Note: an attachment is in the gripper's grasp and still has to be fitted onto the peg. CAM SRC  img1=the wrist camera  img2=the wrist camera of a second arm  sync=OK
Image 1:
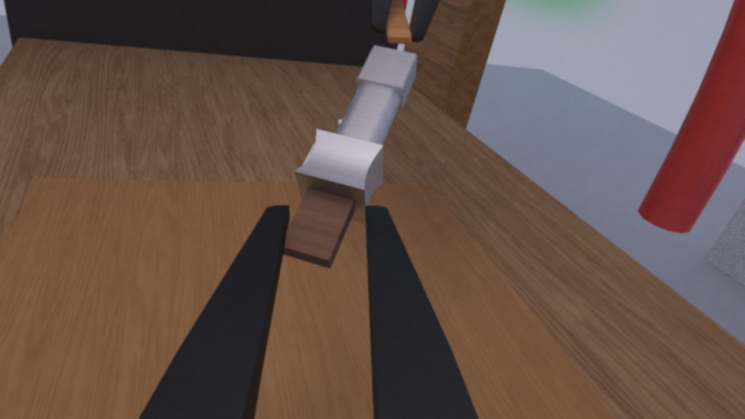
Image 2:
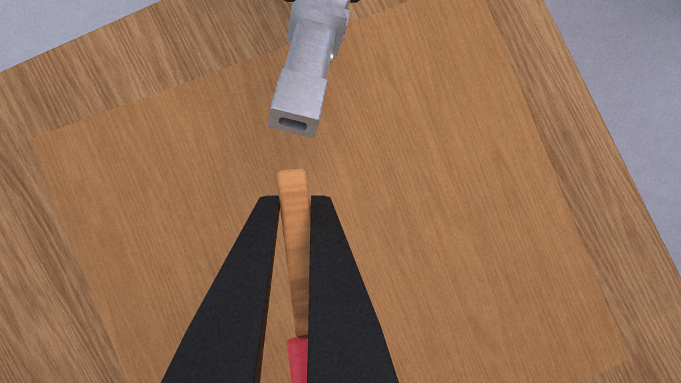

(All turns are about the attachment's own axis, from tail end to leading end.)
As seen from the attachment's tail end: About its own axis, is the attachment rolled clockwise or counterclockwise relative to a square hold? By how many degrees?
3° counterclockwise
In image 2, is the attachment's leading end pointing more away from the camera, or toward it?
Toward
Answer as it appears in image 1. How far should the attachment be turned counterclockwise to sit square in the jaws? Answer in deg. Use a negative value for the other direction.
-3
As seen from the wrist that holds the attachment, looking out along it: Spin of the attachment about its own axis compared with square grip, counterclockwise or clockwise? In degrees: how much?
3° counterclockwise
